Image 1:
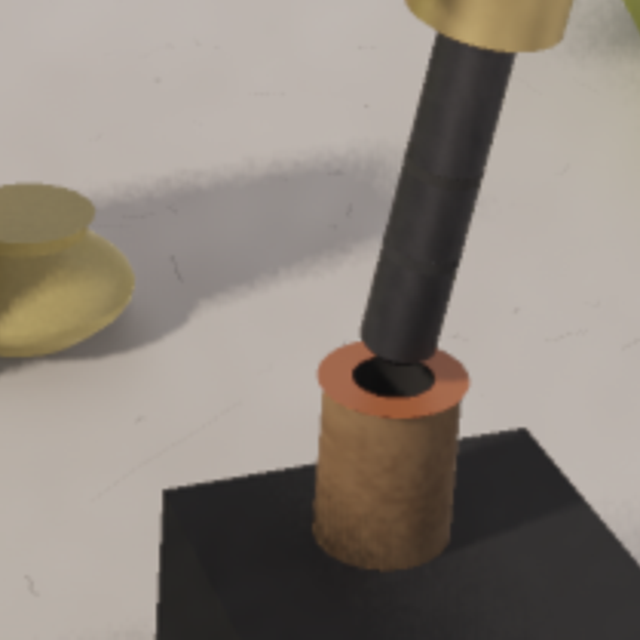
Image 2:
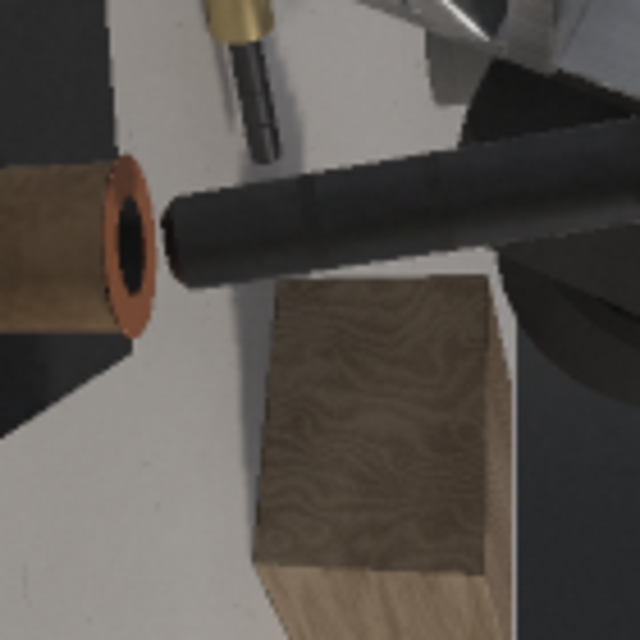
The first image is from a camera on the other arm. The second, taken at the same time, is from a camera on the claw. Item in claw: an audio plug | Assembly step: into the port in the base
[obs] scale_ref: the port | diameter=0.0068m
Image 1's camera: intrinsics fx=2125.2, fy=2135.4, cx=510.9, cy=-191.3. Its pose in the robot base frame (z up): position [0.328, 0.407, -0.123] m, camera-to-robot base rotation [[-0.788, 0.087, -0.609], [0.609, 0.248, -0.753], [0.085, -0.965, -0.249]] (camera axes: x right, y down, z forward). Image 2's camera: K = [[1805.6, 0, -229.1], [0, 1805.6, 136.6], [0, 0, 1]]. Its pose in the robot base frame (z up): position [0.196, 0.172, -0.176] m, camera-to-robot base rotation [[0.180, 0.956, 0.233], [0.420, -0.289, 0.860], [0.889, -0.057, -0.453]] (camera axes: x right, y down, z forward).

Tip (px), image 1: (395, 349)
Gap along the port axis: 2.5 mm
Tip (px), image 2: (168, 245)
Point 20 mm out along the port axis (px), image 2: (449, 236)
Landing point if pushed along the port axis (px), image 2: (131, 247)
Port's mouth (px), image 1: (393, 377)
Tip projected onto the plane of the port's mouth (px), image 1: (393, 378)
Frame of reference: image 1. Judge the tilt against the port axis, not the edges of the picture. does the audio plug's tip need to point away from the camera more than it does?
no
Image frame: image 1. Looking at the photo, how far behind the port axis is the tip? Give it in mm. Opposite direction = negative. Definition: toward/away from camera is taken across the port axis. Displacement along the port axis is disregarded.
-0.1
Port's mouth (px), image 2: (131, 246)
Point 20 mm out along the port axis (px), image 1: (411, 146)
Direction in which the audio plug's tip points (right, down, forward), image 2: [-0.92, 0.18, 0.34]
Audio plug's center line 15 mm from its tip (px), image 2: (405, 207)
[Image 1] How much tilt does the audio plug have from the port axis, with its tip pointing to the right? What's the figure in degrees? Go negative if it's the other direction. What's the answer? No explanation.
-9
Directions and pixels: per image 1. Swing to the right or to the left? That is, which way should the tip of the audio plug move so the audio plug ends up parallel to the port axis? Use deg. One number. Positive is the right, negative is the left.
9
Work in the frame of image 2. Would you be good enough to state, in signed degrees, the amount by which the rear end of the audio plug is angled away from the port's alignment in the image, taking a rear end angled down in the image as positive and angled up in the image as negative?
-8°
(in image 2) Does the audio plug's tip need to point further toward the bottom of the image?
No
